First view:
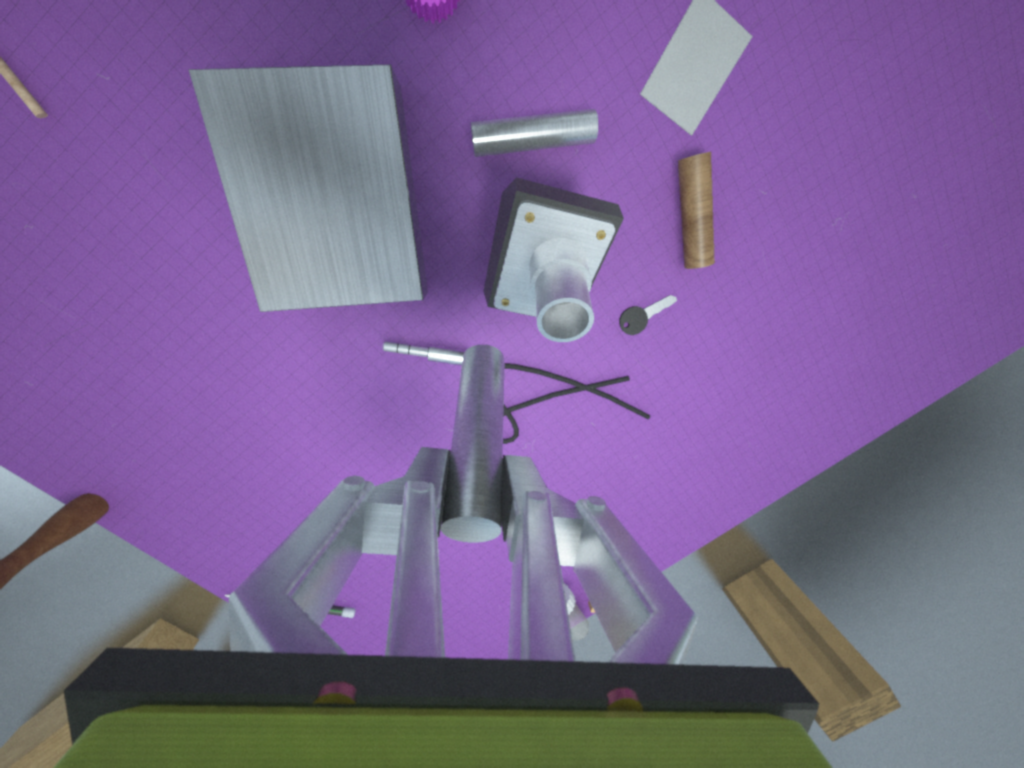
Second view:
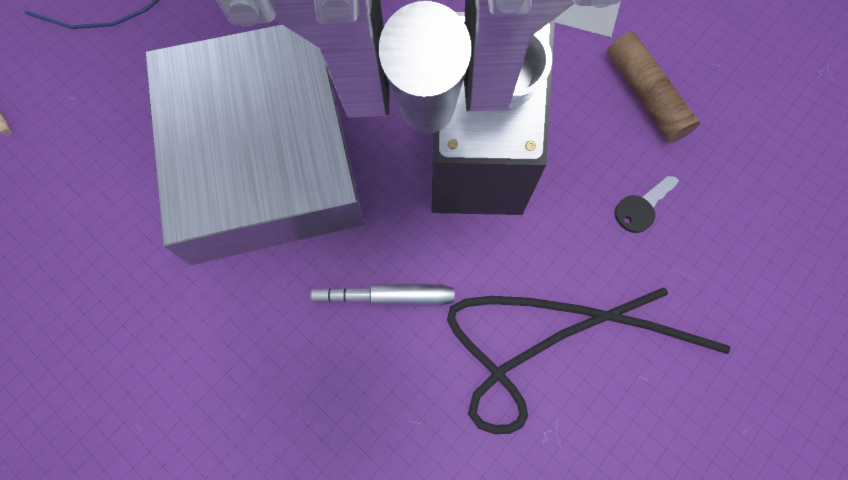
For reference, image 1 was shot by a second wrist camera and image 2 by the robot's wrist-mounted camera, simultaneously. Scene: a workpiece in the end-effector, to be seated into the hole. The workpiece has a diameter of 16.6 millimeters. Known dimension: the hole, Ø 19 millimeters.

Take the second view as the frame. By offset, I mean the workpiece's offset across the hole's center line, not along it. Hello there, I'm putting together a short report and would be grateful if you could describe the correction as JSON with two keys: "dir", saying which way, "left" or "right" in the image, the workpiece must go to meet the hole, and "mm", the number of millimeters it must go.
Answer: {"dir": "right", "mm": 29.7}
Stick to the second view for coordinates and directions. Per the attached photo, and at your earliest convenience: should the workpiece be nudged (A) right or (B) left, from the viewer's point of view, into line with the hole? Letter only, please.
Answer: A
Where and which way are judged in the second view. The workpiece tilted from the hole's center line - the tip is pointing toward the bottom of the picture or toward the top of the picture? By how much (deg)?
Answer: down, 3°
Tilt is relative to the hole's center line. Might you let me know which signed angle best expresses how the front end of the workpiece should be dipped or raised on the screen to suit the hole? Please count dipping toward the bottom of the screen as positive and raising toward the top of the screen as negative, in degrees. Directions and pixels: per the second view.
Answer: -3°
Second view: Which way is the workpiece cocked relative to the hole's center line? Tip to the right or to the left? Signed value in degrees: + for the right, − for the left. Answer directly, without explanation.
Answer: 0
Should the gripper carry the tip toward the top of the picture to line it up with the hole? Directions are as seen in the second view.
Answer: yes
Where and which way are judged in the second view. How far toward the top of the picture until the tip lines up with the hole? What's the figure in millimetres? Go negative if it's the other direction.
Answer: 16.1
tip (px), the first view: [483, 360]
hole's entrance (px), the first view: [565, 321]
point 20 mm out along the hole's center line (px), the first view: [569, 356]
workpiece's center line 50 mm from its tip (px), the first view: [475, 469]
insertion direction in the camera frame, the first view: [0.01, -0.76, 0.65]
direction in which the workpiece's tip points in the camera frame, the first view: [0.00, -0.72, 0.69]
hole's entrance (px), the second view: [517, 60]
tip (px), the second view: [428, 106]
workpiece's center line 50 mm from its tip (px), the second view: [426, 72]
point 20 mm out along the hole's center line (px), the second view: [529, 47]
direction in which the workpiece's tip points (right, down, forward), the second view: [0.02, -0.11, 0.99]
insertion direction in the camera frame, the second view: [0.01, -0.16, 0.99]
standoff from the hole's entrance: 13.0 mm
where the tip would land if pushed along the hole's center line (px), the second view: [428, 110]
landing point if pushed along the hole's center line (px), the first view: [485, 338]
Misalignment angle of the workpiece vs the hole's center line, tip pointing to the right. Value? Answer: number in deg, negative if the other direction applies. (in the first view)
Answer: 0
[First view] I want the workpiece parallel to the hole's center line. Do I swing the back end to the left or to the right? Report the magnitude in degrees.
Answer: 0°
